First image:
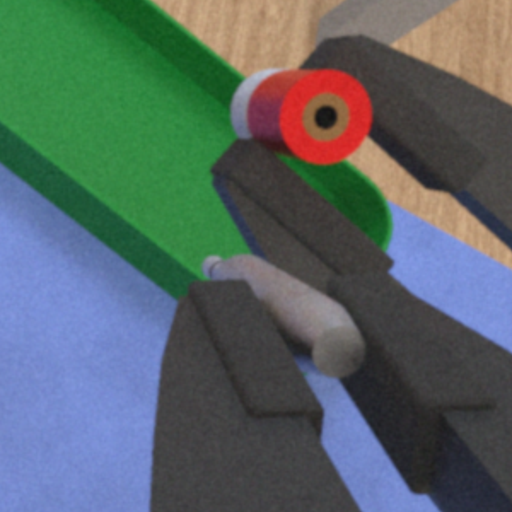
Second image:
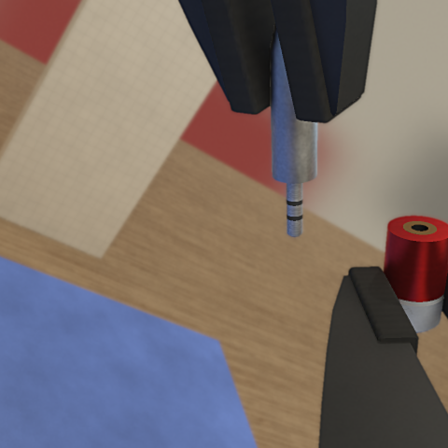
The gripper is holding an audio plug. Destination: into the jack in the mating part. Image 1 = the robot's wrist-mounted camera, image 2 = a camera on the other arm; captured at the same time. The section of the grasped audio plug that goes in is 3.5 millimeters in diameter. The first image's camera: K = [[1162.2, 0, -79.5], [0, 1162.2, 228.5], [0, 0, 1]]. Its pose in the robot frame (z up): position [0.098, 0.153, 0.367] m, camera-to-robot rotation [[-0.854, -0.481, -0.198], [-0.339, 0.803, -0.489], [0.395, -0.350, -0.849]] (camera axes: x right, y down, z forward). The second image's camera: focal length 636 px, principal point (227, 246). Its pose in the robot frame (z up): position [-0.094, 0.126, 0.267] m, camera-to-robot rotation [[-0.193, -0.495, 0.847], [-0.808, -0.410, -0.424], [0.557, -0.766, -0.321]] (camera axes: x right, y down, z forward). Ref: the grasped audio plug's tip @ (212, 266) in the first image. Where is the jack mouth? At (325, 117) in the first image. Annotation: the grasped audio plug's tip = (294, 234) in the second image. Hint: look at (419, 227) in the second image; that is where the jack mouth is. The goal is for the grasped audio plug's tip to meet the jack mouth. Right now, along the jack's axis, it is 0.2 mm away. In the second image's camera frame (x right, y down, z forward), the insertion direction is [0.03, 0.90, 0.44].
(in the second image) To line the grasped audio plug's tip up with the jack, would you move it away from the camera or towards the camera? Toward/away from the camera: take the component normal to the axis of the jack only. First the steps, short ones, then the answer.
The second image: tip at (294, 234), jack at (419, 227)
The first image: tip at (212, 266), jack at (325, 117)
Let g be the gap along the axis, d the offset away from the second image's camera, and s the offset to the right in the second image
s ≈ -27.0 mm
In the second image it looks -4.2 mm out along the axis: 0.91 g + 0.4 d + 0.04 s = -4.2
In the first image it looks -13.0 mm out along the axis: 0.39 g - 0.63 d + 0.68 s = -13.0
Solving: g = 0.2 mm, d = -8.4 mm
So: Away
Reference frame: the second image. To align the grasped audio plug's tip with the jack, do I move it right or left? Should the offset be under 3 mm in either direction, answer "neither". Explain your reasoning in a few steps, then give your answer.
Tip at (294, 234), jack at (419, 227)
Gap along the axis ≈ 0.2 mm
Pushed straight in, it lands at (294, 235)
Its miss has a component of 124.3 px left
Scale that way ≈ 4.61 px/mm
Offset = 124.3 / 4.61 = 27.0 mm
So: Right
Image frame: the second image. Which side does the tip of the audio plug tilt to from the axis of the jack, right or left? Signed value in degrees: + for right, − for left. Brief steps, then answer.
Tip at (294, 234)
20 mm back along its center line: (294, 147)
If it were straight, that would be at (296, 146)
The difference has a component of 2.0 px left
At about 4.86 px/mm, that's 2.0 / 4.86 = 0.4 mm
Its rear end leans asin(0.4 / 20) = 1° that way, so its tip points right
So: 1
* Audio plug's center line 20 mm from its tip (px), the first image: (257, 296)
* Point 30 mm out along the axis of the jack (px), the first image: (422, 128)
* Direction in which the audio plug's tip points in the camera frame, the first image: [-0.06, -0.18, 0.98]
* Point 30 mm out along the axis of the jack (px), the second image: (435, 92)
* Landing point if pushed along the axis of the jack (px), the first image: (211, 266)
